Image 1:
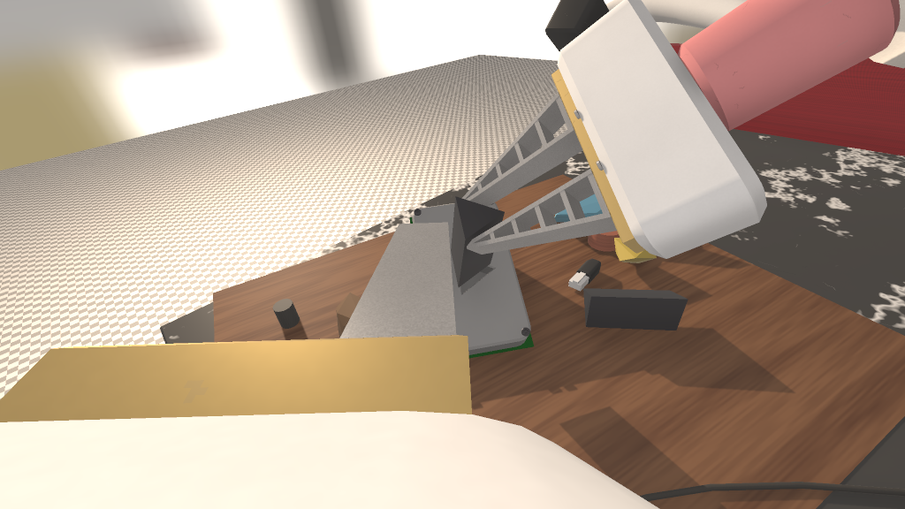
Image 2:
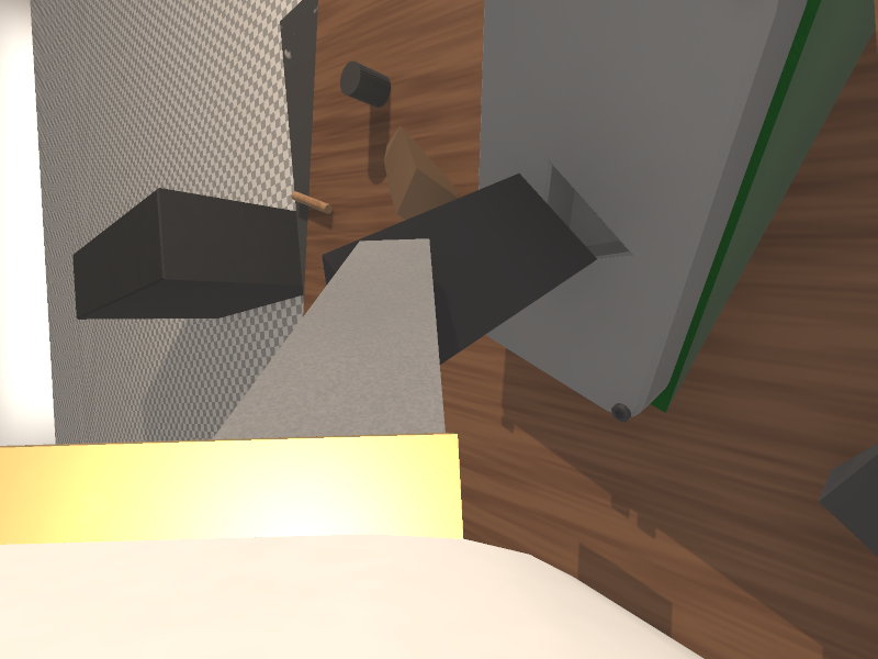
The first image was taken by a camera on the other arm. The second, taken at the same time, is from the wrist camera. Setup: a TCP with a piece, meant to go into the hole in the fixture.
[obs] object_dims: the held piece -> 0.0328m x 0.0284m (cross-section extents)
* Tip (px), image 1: [466, 267]
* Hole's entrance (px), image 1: [470, 271]
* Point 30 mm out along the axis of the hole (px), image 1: [471, 254]
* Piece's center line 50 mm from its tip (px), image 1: [472, 230]
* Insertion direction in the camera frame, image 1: [0.00, 0.46, 0.89]
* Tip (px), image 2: [539, 236]
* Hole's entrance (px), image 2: [569, 229]
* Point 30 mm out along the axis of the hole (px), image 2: [501, 266]
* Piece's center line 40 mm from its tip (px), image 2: [444, 289]
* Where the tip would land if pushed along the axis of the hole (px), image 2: [560, 225]
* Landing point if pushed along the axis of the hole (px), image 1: [466, 272]

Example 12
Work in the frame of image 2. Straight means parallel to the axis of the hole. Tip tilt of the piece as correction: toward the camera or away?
As correction, the tip should be tilted 4° toward the camera.

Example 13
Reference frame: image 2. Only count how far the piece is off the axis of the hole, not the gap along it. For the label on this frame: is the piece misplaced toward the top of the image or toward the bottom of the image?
Top

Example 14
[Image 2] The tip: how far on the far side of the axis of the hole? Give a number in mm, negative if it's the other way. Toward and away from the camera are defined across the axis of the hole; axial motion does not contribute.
2.4

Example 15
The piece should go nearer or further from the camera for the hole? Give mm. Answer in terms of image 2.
Nearer, 2.4 mm.

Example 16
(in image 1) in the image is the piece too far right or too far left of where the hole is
too far left

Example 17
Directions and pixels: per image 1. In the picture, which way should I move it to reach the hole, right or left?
right
